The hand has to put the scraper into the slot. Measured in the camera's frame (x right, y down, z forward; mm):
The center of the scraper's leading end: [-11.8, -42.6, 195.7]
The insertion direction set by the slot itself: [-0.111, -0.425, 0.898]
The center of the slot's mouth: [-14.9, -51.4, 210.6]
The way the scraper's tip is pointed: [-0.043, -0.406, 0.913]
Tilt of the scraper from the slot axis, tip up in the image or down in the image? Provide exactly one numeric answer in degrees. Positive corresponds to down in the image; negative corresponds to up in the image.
+1
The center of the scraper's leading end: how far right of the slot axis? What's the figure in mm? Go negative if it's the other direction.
+1.2
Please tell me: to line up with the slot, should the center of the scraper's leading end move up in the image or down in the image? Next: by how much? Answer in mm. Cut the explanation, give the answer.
1.5 mm up
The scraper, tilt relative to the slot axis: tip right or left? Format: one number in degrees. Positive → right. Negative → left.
+4
